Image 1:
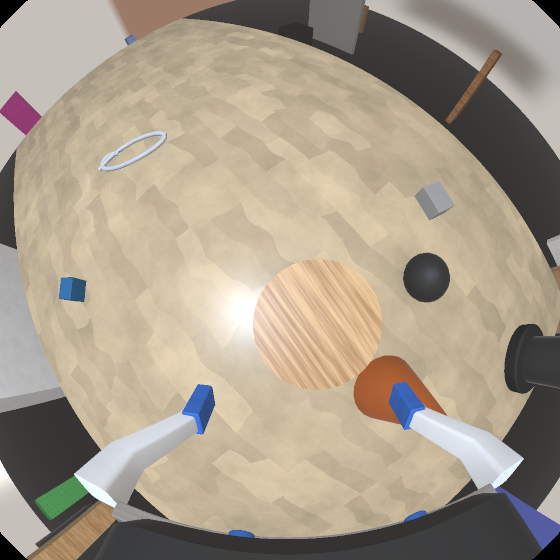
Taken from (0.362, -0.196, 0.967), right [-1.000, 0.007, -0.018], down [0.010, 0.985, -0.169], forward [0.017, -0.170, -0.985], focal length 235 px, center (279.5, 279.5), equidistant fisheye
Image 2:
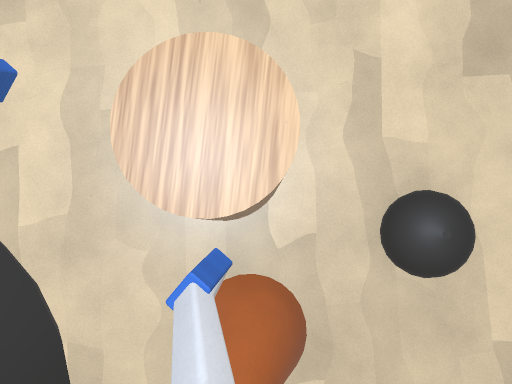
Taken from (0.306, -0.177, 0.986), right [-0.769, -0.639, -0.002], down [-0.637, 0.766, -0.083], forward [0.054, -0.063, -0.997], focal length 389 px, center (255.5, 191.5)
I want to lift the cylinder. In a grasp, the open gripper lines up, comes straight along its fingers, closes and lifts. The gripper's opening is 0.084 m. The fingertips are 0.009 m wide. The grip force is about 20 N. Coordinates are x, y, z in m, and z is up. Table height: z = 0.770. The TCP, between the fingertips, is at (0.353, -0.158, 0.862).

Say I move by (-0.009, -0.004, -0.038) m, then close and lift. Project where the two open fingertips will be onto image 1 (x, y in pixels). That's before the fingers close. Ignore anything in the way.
(246, 372) and (379, 369)

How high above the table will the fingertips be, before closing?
0.055 m

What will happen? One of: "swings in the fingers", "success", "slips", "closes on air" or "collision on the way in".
slips
